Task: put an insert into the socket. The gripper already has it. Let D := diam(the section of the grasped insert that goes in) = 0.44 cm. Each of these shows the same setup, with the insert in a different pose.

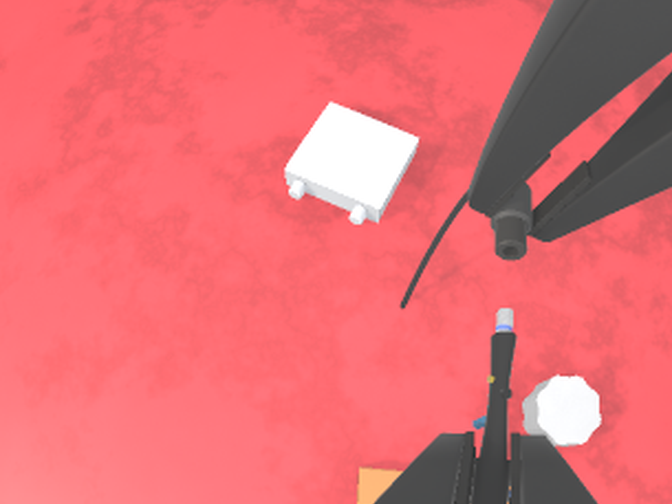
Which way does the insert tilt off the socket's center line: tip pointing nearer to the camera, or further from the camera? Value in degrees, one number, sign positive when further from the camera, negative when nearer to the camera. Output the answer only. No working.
0
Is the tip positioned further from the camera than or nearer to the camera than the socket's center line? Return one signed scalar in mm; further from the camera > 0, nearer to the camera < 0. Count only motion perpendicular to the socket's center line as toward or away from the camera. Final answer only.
+5
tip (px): x=505, y=311
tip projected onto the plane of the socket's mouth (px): x=506, y=262

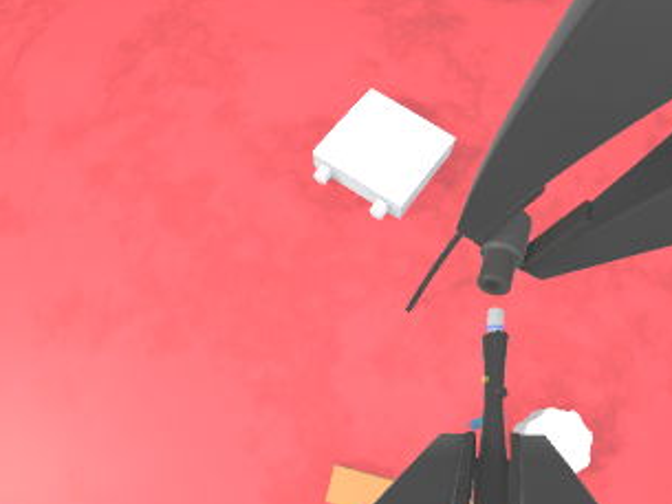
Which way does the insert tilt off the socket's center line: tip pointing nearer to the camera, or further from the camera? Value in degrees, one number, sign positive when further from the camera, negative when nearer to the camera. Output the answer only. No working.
+2
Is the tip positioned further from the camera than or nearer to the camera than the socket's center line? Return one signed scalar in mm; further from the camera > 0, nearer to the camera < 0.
+8
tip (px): x=495, y=311
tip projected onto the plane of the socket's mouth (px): x=497, y=304

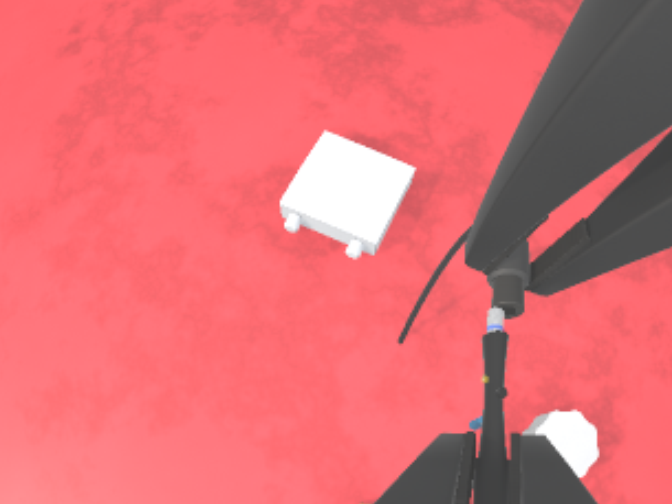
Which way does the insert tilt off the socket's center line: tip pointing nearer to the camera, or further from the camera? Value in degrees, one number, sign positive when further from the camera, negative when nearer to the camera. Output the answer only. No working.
0
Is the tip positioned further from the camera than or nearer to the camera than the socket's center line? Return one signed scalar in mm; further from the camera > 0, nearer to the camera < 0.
-2
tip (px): x=495, y=311
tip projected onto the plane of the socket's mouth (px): x=496, y=306

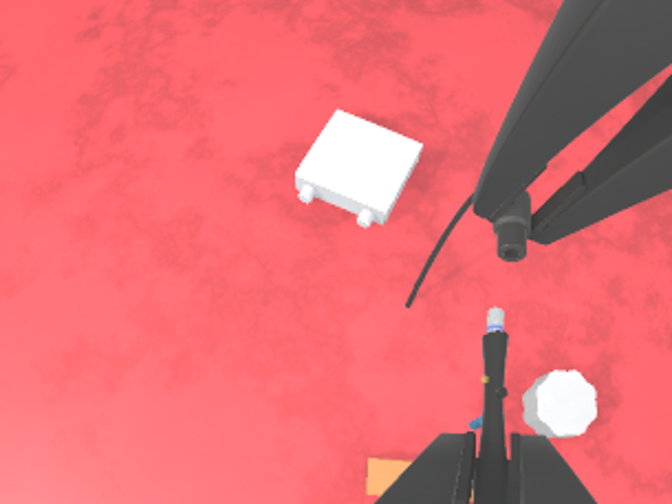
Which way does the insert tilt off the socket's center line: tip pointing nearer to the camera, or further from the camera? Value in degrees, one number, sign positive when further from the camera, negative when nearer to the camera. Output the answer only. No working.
0
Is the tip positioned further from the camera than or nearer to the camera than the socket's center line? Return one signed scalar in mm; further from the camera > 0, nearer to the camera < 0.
-5
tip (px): x=495, y=311
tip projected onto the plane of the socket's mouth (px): x=497, y=242

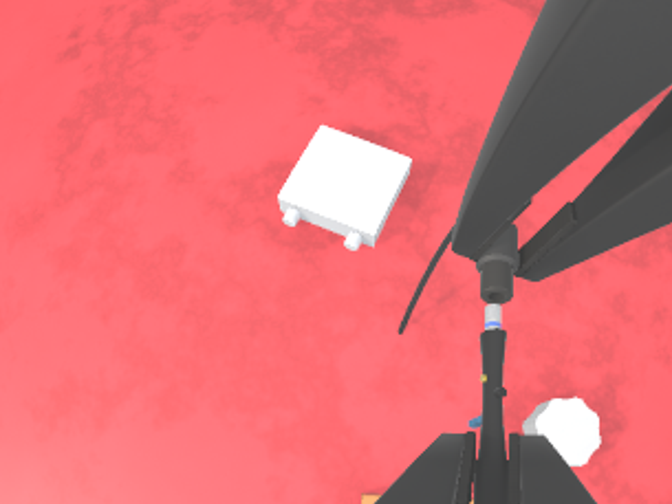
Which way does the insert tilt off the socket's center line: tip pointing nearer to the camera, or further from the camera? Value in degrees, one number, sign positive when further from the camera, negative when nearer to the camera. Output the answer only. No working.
-2
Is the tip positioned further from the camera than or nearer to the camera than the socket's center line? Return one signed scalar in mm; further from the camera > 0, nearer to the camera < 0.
-2
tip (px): x=493, y=307
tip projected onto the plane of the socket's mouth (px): x=493, y=292

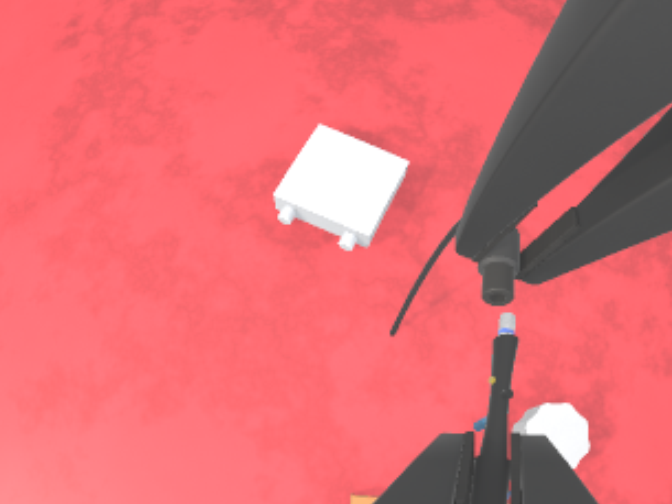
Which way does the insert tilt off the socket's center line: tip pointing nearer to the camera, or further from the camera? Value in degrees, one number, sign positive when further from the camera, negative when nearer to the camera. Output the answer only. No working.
+4
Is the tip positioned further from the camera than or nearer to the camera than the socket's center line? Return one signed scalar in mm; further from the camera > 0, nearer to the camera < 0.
+1
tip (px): x=508, y=316
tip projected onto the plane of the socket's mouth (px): x=508, y=300

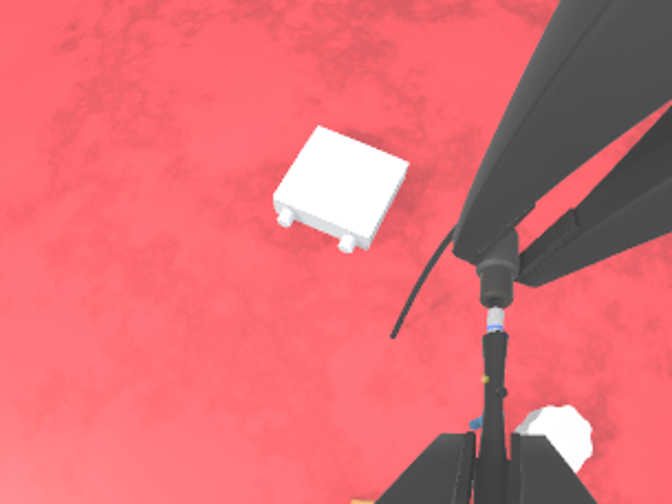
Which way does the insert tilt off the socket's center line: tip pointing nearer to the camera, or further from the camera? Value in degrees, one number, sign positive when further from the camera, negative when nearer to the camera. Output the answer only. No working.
0
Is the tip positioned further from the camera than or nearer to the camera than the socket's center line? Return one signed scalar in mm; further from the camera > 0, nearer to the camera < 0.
0
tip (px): x=495, y=311
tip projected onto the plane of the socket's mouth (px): x=496, y=301

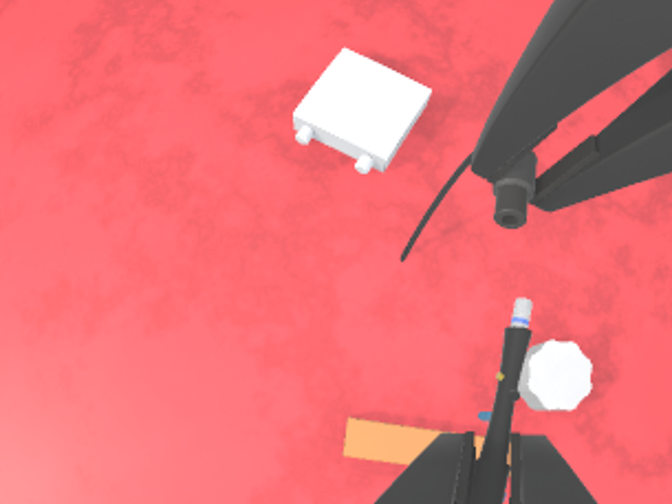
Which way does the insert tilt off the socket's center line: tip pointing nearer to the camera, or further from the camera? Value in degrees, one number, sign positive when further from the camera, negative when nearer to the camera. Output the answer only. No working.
-7
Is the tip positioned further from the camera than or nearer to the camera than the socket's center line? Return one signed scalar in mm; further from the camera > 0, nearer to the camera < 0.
+2
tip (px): x=524, y=301
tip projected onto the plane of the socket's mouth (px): x=530, y=225
